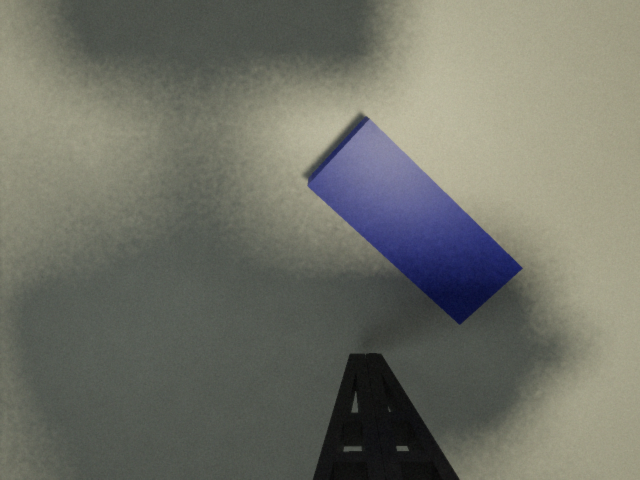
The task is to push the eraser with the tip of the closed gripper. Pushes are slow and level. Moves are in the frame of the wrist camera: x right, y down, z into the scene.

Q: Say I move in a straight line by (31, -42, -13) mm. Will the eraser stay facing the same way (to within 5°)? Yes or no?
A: No
